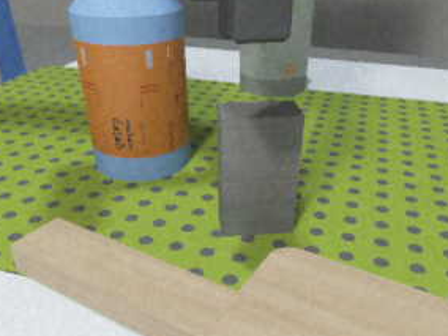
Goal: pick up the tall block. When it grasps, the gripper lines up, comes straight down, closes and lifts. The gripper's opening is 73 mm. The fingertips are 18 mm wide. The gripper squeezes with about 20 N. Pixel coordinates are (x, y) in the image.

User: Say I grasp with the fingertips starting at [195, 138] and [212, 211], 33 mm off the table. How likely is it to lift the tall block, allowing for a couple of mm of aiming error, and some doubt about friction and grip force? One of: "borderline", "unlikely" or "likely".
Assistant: borderline
